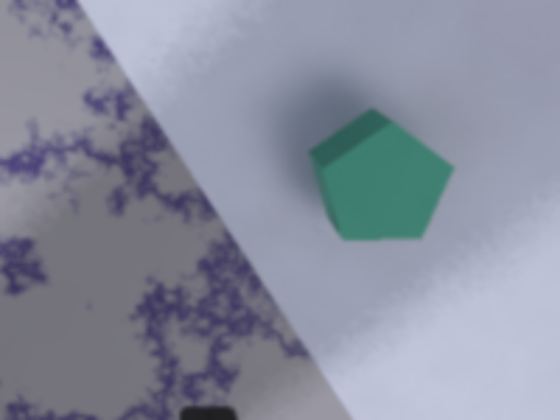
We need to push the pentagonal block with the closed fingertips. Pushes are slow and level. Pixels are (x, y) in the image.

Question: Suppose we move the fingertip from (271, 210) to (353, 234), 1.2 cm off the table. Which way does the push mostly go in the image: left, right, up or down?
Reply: right

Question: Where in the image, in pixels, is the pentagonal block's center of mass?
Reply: (376, 178)

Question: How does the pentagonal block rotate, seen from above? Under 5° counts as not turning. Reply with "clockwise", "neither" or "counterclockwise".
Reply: counterclockwise
